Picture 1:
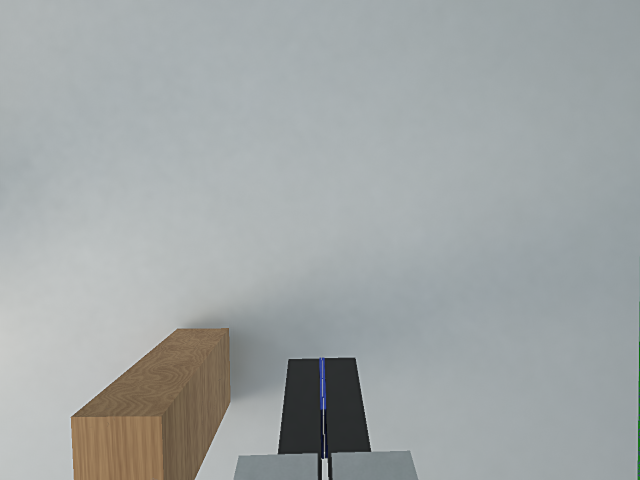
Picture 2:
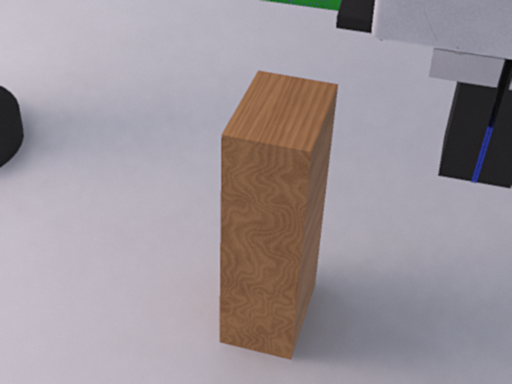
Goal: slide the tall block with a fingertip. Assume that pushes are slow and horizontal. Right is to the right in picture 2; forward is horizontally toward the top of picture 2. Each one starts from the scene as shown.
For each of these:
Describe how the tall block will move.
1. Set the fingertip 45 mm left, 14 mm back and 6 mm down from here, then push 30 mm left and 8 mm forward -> It starts to tip over.
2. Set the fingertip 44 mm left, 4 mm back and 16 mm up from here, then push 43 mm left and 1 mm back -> It starts to tip over.
